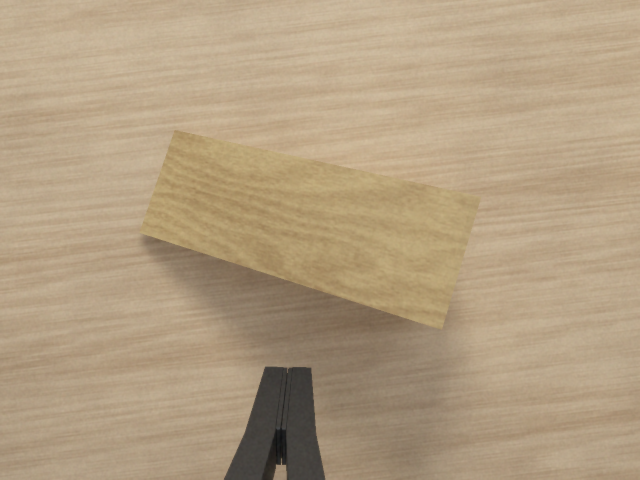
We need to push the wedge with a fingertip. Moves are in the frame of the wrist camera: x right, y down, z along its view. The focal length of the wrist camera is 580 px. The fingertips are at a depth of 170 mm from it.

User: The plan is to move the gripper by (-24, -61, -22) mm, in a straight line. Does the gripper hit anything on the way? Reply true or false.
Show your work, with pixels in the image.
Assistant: Path of the gripper's tip: (288, 383) to (188, 168)
Height above the table: 23 mm to 49 mm
Nothing is in the way.
Answer: false
